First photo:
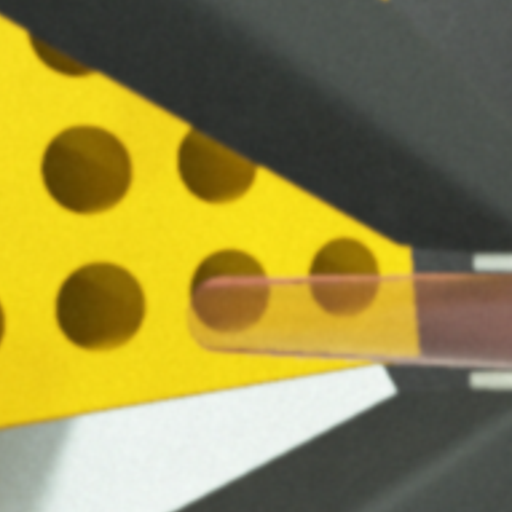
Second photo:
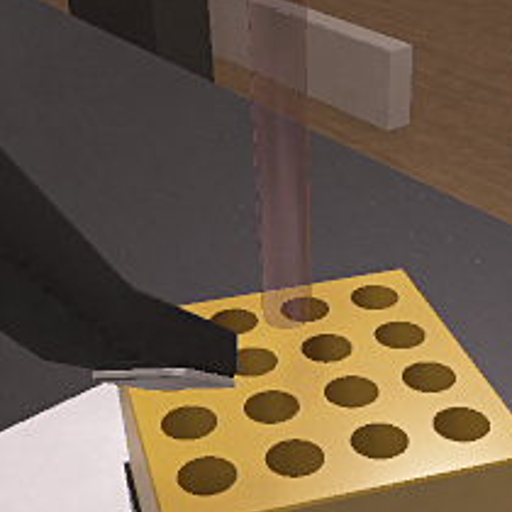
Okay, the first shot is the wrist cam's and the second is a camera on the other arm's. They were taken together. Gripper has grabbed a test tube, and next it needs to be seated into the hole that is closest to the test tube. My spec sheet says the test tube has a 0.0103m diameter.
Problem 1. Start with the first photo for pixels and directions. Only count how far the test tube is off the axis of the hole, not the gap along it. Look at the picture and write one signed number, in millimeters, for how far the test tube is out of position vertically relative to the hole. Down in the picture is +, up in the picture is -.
+1.1 mm
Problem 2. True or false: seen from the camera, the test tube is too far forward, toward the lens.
True
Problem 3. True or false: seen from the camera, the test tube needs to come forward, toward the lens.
False
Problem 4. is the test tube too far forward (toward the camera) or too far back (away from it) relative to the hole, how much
too far forward, 0.8 mm
